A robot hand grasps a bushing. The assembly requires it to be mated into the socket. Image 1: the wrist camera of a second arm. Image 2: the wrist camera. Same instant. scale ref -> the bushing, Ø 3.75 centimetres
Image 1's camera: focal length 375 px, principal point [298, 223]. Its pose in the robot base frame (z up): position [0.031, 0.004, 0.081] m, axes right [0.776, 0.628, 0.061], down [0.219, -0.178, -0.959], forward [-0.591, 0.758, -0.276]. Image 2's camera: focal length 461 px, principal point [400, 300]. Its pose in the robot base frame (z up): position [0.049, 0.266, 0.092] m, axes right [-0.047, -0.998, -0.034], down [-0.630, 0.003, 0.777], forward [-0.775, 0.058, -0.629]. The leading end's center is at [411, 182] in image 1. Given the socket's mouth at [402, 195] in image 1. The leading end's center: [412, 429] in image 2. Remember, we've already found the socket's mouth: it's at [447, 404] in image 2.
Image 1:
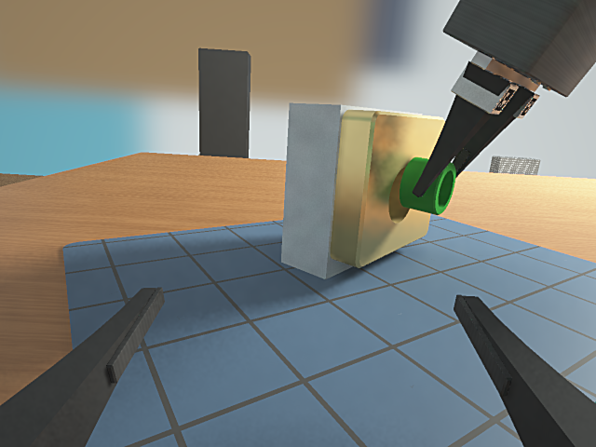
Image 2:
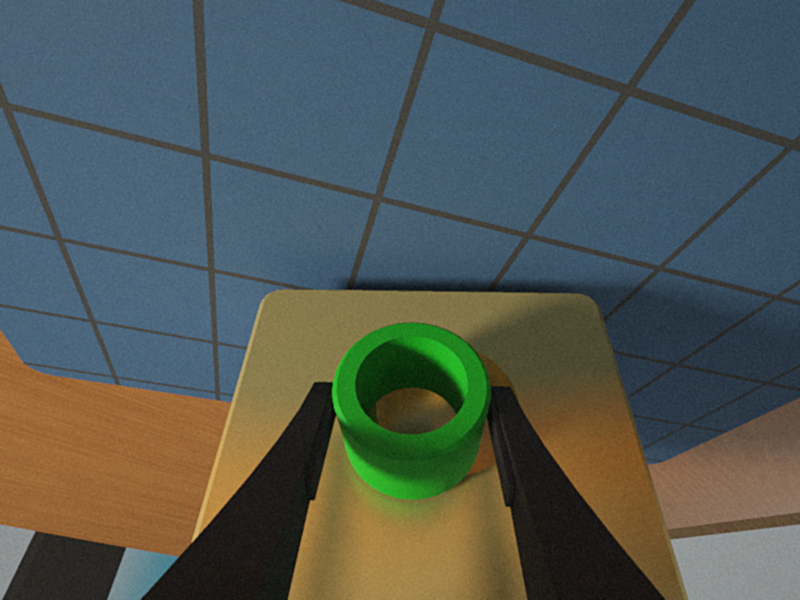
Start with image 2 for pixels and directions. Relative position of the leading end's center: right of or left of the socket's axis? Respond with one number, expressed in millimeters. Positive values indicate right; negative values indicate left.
-9.4

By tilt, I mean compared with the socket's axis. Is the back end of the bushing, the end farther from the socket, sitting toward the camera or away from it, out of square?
Away from it

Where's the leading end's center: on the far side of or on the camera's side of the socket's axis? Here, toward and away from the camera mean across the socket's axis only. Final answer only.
camera's side
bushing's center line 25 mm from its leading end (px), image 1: [445, 189]
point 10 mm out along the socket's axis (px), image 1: [415, 197]
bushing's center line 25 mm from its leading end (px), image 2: [411, 382]
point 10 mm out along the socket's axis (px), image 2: [449, 387]
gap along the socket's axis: 0.9 mm
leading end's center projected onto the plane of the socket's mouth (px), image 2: [412, 431]
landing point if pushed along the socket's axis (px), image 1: [410, 182]

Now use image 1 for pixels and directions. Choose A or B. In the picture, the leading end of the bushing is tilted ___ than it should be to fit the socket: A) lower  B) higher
B

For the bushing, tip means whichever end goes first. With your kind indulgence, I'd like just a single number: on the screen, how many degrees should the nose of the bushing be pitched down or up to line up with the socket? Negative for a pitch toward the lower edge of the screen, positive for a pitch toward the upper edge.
-2°
